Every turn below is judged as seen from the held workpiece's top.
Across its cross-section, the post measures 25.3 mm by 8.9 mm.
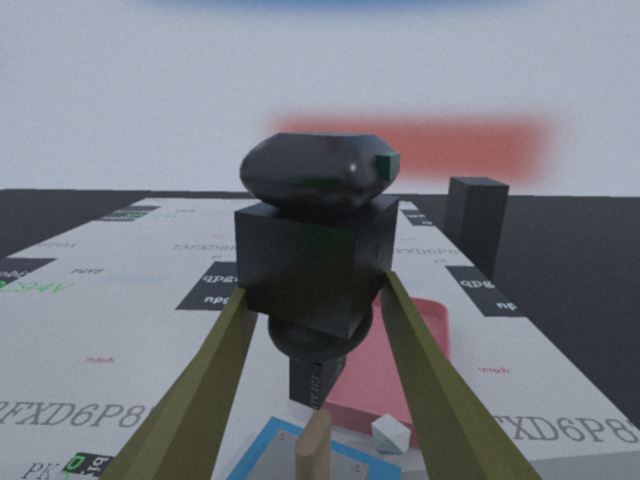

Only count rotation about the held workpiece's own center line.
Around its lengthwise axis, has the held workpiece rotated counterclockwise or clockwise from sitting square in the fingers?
clockwise
